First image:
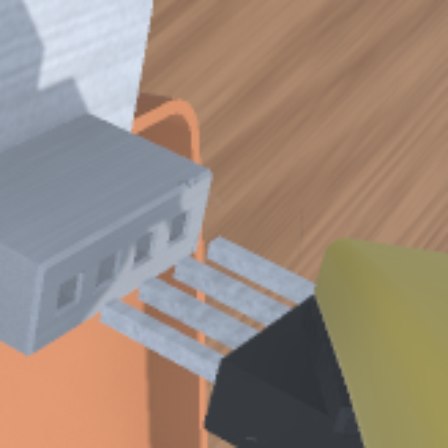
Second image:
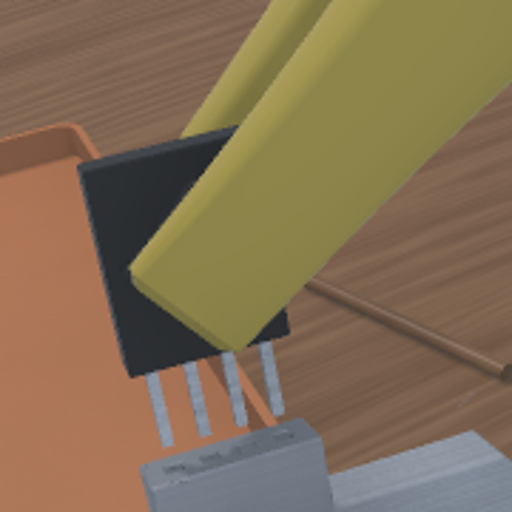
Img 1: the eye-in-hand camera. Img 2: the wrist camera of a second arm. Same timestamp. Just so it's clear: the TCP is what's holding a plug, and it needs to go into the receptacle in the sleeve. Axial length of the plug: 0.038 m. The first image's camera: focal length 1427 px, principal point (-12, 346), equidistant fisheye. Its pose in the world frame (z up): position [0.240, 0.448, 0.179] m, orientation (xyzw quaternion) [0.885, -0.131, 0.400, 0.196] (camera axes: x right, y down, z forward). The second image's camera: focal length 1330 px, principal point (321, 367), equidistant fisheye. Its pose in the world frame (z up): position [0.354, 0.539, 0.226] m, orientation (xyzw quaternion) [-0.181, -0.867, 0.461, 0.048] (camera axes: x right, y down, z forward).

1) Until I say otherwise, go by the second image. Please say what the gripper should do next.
Twist the plug 2.3 degrees counterclockwise, as seen from its tail end. Then guide it straight in.
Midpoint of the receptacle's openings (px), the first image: (127, 259)
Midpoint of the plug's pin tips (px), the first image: (162, 276)
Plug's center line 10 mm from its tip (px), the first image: (269, 331)
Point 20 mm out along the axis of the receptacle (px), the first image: (341, 372)
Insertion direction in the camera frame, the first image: [-0.76, -0.44, 0.48]
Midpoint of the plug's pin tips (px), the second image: (223, 428)
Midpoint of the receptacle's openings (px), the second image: (229, 451)
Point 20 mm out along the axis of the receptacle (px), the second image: (199, 311)
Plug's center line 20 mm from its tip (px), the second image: (192, 287)
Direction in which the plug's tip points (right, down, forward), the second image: [0.17, 0.91, 0.38]
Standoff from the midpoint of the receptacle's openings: 3.4 mm
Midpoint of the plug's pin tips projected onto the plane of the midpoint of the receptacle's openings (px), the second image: (228, 451)
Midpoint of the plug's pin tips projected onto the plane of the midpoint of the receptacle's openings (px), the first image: (128, 258)
